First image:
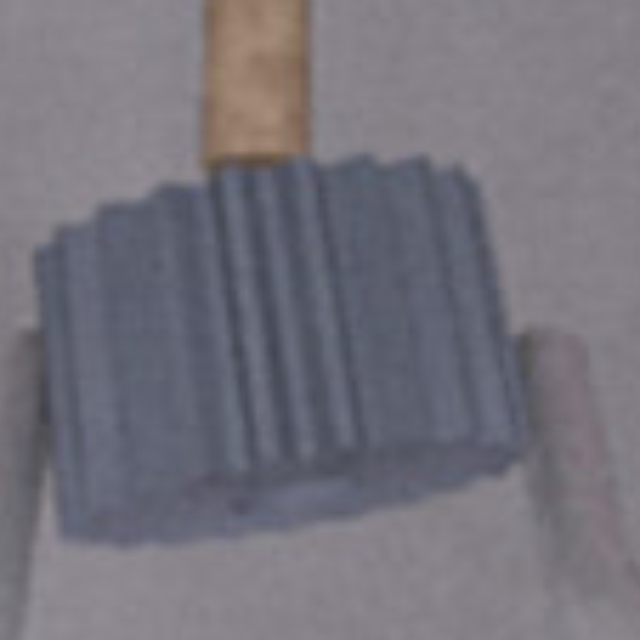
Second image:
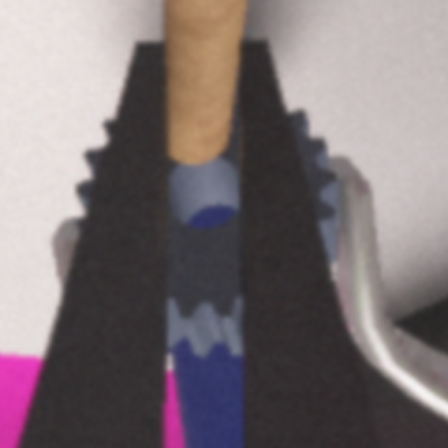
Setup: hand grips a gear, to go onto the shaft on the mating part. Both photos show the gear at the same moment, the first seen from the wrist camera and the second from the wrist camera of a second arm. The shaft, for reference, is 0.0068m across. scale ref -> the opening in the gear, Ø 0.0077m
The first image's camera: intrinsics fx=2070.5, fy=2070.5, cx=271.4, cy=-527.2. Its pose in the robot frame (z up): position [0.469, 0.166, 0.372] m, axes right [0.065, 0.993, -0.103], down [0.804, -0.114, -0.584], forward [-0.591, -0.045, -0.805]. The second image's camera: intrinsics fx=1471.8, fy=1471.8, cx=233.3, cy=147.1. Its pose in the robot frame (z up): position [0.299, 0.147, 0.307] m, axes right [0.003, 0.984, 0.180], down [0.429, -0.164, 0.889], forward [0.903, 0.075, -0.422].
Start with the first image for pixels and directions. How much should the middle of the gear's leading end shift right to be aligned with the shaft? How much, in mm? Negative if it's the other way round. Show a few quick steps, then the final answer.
Leading end at (258, 227), shaft at (257, 168)
Gap along the axis ≈ 4.7 mm
Pushed straight on, it lands at (258, 146)
Its miss has a component of 1.4 px right
Scale that way ≈ 16.53 px/mm
Offset = 1.4 / 16.53 = 0.1 mm
Answer: -0.1
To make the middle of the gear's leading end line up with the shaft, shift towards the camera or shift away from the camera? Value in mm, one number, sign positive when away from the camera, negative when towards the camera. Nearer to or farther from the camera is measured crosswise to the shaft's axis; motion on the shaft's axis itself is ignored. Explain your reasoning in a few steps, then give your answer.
The first image: leading end at (258, 227), shaft at (257, 168)
The second image: leading end at (204, 191), shaft at (193, 132)
Let g be the gap along the axis, d the offset away from the first image's camera, and s the offset to the right in the first image
s ≈ 0.1 mm
In the first image it looks 3.3 mm out along the axis: 0.96 g + 0.28 d = 3.3
In the second image it looks 5.8 mm out along the axis: 0.43 g - 0.84 d - 0.31 s = 5.8
Solving: g = 4.8 mm, d = -4.5 mm
Answer: +4.5
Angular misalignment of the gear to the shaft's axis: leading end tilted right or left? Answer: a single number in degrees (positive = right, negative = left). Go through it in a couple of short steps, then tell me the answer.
Leading end at (258, 227)
10 mm back along its center line: (285, 410)
If it were straight, that would be at (258, 413)
The difference has a component of 27.5 px right
At about 17.99 px/mm, that's 27.5 / 17.99 = 1.5 mm
Its back end leans asin(1.5 / 10) = 9° that way, so its leading end points left
Answer: -9
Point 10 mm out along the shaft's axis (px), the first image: (256, 340)
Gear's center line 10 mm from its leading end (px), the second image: (214, 224)
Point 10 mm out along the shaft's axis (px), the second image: (189, 173)
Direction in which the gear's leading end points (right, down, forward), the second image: [-0.08, -0.37, -0.92]
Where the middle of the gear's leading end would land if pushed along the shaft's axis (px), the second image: (206, 172)
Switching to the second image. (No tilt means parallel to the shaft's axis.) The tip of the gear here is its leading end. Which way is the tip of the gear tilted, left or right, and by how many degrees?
Left, 8 degrees
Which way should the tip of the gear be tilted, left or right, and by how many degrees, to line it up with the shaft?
Right, 8 degrees
